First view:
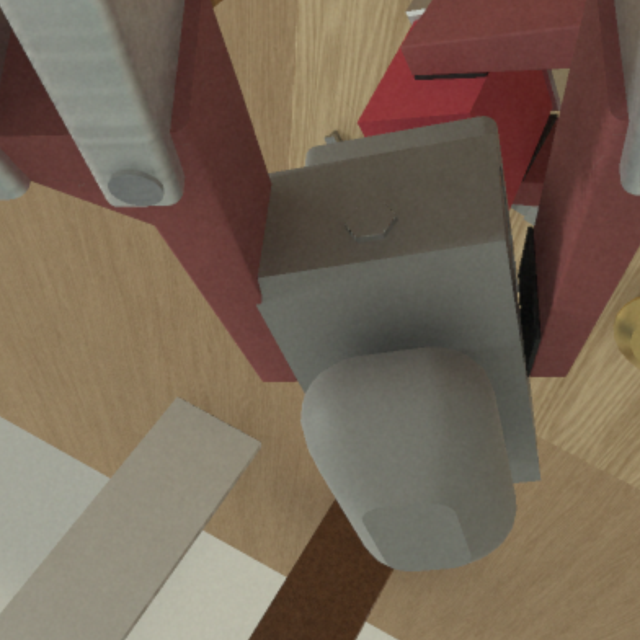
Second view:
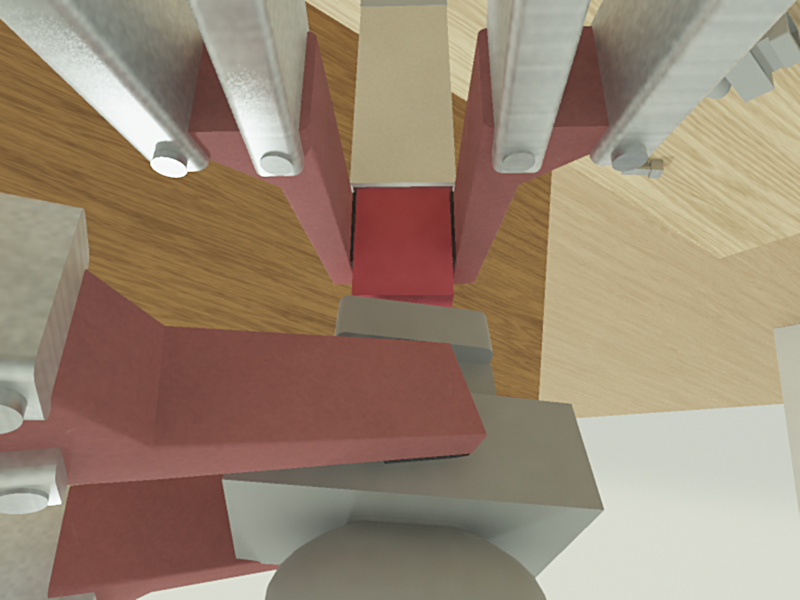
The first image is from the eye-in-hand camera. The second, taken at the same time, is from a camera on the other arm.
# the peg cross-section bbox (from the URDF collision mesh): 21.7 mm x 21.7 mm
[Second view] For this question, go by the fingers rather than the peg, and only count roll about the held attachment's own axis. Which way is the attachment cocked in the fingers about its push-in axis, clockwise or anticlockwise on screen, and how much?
anticlockwise, 10°
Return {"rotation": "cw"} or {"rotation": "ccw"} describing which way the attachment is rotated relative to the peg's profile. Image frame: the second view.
{"rotation": "cw"}
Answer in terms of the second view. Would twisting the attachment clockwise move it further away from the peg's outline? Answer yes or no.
Yes
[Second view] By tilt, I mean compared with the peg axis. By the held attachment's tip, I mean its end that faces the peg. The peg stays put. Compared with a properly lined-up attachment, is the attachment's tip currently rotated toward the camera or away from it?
The tip is rotated 23° away from the camera.
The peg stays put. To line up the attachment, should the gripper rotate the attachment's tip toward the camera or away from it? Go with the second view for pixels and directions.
Rotate the tip 23° toward the camera.
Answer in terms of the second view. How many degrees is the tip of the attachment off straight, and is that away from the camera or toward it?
23°, away from the camera
